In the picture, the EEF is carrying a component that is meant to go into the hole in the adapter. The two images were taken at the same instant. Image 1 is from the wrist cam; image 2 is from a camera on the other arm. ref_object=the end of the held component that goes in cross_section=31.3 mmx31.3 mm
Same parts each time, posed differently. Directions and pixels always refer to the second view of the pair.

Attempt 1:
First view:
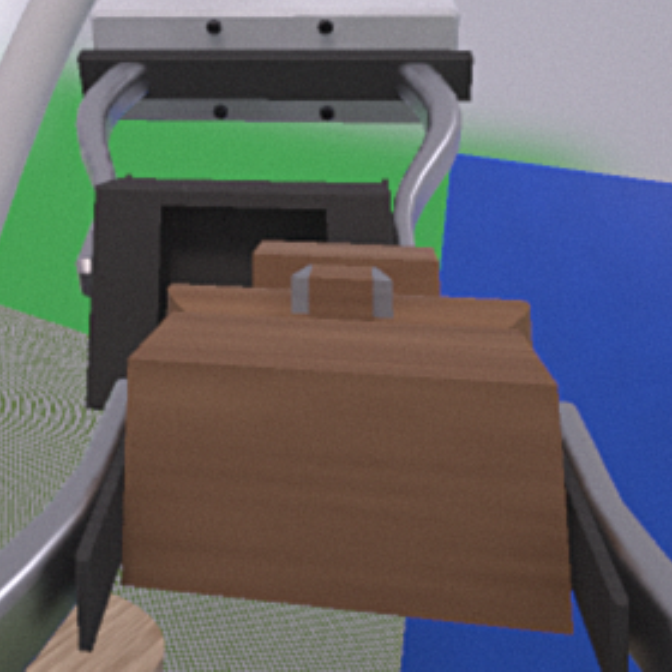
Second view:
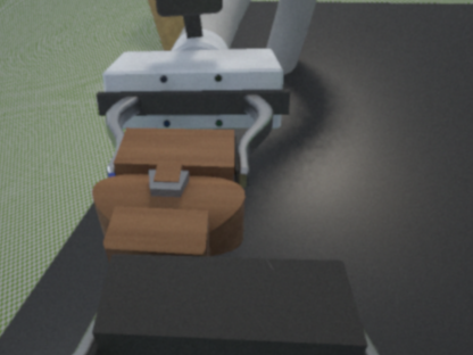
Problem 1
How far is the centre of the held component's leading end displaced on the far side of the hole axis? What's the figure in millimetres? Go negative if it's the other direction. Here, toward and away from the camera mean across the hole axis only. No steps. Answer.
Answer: 6

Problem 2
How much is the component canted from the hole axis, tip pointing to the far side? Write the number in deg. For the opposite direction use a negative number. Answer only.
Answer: 0.1

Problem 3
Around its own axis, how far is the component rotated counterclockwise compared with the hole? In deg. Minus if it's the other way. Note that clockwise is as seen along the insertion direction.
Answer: 0.0

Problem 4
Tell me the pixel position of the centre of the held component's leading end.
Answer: (158, 278)

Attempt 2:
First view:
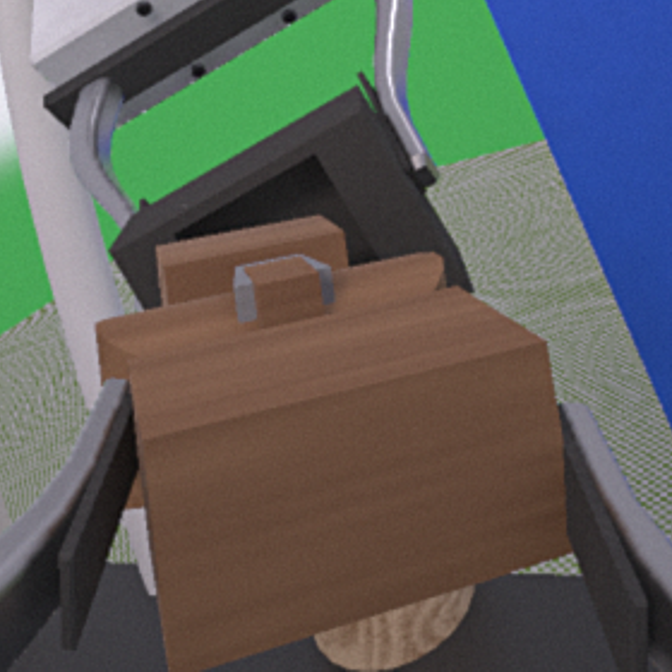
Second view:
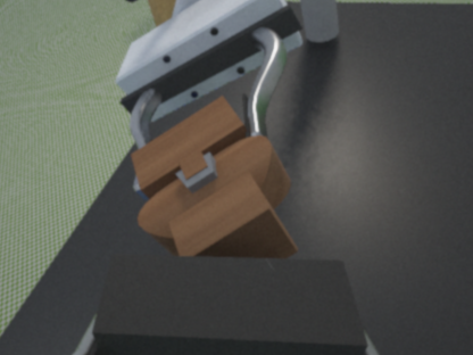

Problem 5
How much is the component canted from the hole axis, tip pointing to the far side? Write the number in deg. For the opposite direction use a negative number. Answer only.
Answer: -1.0

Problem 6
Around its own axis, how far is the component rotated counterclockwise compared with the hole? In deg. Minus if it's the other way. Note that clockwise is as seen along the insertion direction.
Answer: -24.5

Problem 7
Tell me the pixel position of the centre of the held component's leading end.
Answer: (245, 256)

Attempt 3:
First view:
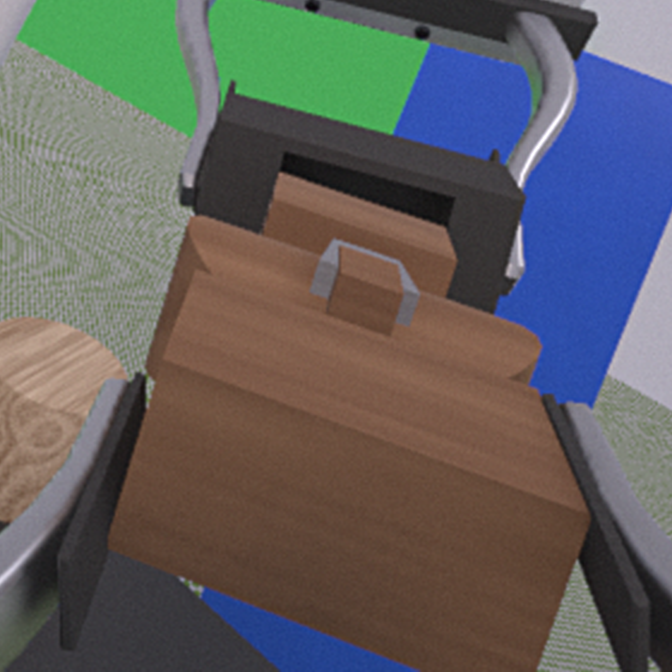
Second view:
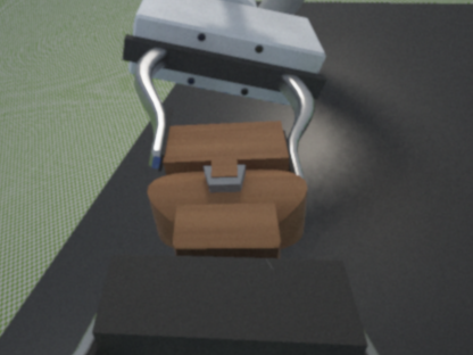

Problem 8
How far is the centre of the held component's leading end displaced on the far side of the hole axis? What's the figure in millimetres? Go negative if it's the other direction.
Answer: 1

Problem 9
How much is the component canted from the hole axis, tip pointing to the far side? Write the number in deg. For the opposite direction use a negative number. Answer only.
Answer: 0.0

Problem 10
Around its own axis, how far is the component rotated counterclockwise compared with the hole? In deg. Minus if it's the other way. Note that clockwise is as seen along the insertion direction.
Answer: -3.2

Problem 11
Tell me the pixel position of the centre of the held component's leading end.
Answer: (228, 276)

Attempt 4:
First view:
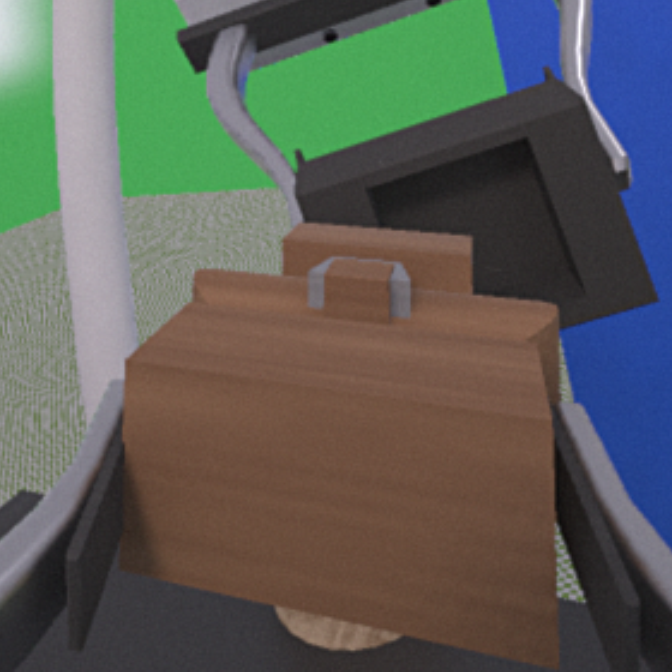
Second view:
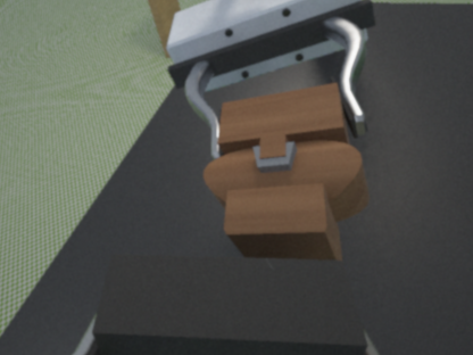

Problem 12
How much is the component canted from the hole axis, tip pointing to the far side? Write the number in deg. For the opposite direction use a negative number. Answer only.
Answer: 11.5

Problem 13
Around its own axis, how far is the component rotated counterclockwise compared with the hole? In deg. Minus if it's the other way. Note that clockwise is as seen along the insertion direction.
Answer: -19.5

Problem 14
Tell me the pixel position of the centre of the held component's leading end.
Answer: (285, 253)

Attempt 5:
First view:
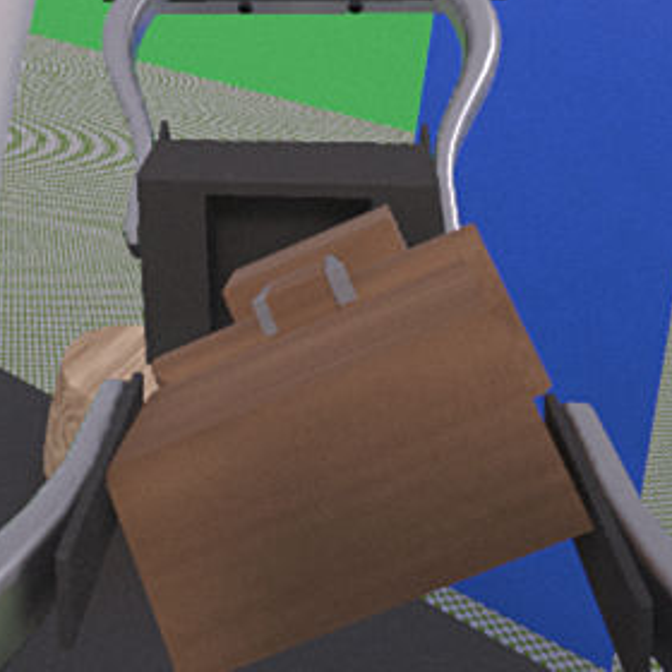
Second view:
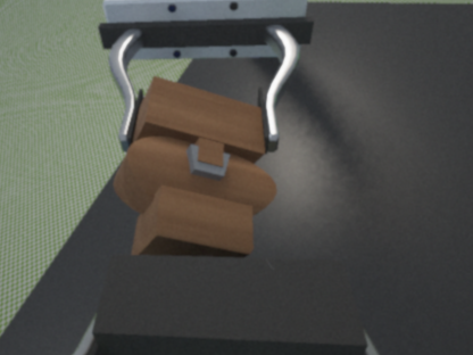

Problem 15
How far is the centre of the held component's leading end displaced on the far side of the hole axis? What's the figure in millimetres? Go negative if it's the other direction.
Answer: 1

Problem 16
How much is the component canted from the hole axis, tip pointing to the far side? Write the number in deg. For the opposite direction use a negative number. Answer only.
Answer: 16.2

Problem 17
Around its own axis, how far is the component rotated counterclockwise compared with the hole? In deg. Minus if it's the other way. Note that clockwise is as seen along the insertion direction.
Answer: 24.8

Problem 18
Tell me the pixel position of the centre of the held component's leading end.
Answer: (187, 257)

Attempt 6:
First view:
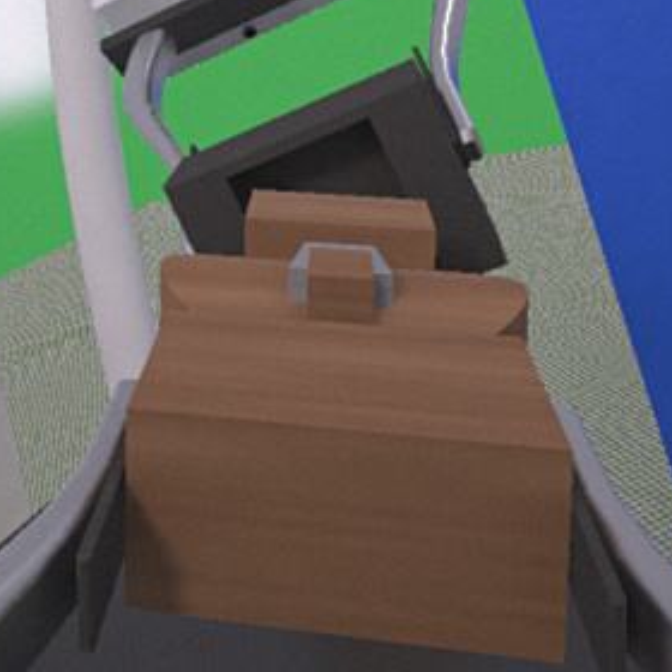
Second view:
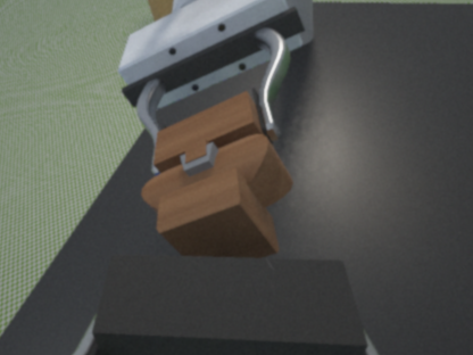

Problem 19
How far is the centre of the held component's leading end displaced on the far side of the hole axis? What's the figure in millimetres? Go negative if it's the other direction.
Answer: 3

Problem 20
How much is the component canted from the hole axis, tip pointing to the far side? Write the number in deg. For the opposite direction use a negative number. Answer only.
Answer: -0.3

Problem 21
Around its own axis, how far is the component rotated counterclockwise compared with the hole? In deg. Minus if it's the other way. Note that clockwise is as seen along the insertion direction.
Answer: -27.1

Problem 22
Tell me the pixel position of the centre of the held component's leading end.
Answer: (219, 243)
